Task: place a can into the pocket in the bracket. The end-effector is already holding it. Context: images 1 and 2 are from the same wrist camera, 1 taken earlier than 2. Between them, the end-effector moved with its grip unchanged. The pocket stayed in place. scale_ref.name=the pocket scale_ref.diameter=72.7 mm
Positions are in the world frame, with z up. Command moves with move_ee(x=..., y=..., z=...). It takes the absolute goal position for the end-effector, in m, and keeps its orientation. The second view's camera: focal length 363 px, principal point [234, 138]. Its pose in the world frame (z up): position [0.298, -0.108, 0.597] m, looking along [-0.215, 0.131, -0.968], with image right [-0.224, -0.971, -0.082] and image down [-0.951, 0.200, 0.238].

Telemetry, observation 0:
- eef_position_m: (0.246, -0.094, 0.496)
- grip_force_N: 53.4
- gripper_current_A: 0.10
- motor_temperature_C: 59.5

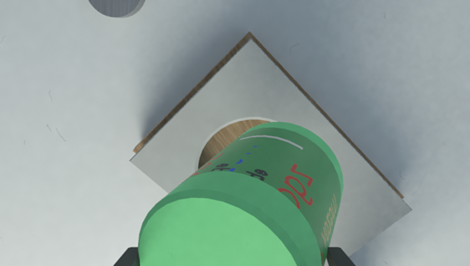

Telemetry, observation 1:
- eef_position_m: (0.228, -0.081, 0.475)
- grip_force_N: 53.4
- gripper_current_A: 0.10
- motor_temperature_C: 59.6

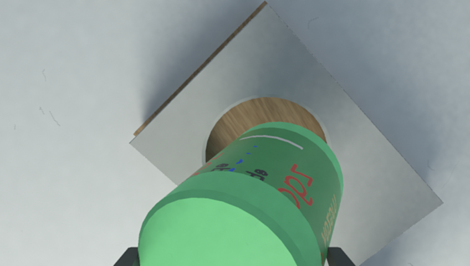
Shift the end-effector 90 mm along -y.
move_ee(x=0.228, y=-0.171, z=0.475)

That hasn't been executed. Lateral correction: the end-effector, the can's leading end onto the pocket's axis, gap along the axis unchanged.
move_ee(x=0.232, y=-0.075, z=0.476)

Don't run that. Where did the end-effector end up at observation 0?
(0.246, -0.094, 0.496)

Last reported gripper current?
0.10 A
